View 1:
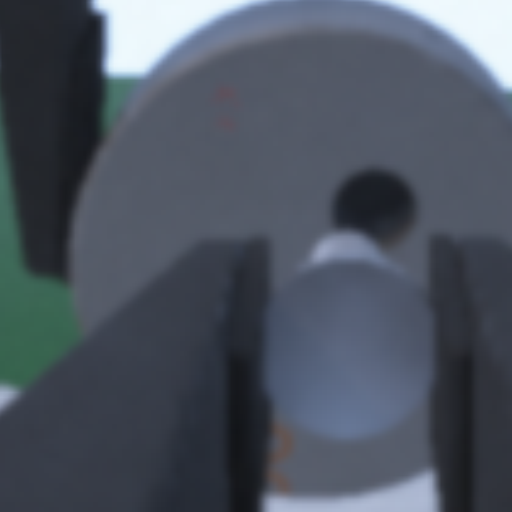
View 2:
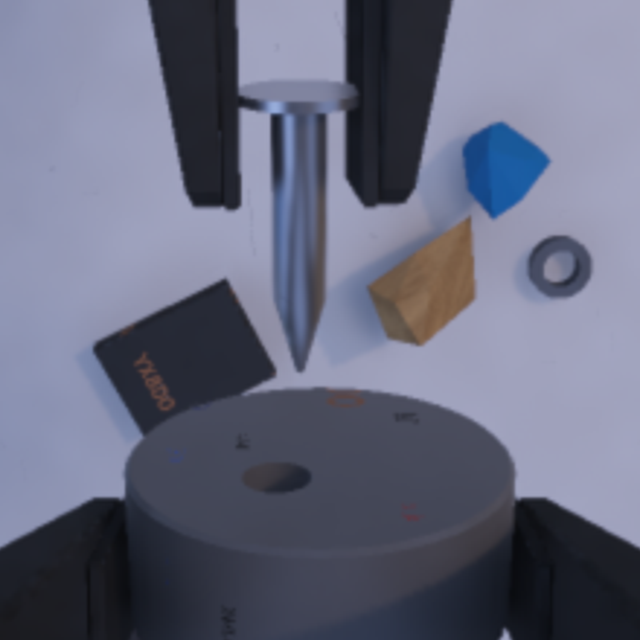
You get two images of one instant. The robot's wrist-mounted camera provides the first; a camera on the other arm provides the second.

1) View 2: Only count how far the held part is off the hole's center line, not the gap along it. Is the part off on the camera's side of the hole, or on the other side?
the camera's side

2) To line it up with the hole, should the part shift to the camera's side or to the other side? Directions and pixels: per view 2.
the other side

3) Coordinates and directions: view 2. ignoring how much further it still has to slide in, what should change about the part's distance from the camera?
make it farther

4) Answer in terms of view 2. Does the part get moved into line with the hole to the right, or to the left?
left

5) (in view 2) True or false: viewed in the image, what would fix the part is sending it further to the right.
False

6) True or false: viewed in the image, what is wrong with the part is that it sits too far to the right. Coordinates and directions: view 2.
True

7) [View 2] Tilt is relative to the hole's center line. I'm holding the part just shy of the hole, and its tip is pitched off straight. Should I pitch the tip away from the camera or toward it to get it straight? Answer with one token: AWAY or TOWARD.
TOWARD
